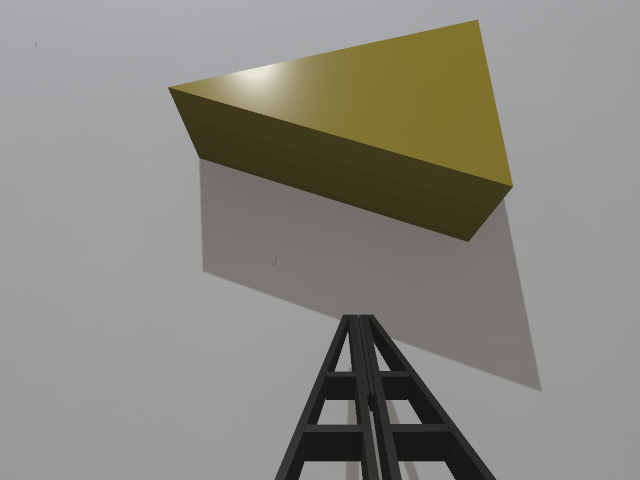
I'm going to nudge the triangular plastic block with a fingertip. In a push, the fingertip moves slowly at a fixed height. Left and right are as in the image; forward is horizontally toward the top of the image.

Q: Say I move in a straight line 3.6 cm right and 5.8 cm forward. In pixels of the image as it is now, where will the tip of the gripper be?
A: (462, 141)

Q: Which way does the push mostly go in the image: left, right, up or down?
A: up

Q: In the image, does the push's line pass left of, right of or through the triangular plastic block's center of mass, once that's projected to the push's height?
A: Right of it

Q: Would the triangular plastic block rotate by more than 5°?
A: Yes
